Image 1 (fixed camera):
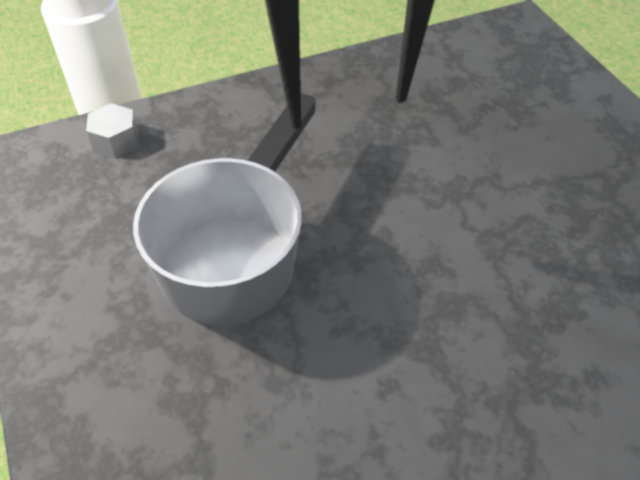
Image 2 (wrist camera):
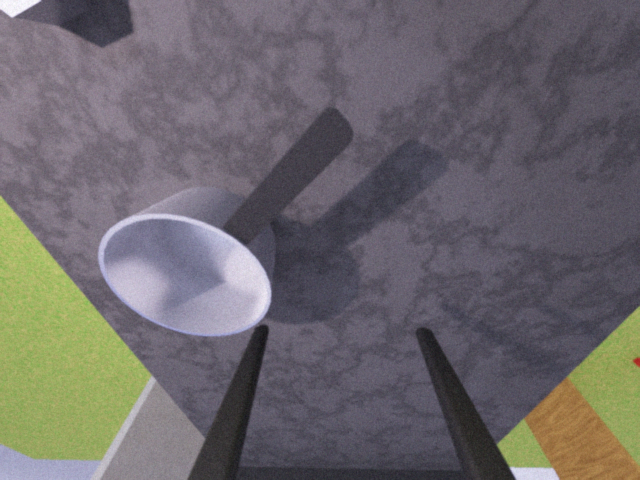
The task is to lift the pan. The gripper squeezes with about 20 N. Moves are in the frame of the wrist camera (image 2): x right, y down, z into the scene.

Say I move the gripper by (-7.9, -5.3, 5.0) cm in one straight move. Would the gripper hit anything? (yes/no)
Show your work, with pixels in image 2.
Path of the gripper's tip: (342, 329) to (234, 237)
Height above the table: 12.4 cm to 5.4 cm
Nothing is in the way.
Answer: no

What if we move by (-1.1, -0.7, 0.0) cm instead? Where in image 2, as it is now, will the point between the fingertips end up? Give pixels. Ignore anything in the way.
(323, 317)

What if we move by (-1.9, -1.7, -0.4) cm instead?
(308, 300)
